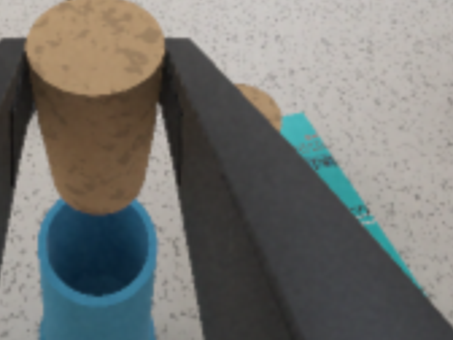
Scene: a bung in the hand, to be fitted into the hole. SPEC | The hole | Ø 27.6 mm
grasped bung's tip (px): (98, 168)
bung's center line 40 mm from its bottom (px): (95, 51)
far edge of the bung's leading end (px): (99, 128)
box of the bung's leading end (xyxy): [52, 128, 145, 214]
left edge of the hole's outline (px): (46, 239)
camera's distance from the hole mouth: 17.4 cm
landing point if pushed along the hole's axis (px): (98, 229)

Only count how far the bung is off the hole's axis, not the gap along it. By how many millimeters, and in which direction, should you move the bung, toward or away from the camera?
2.9 mm toward the camera

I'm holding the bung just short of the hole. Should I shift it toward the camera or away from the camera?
I should shift it toward the camera.
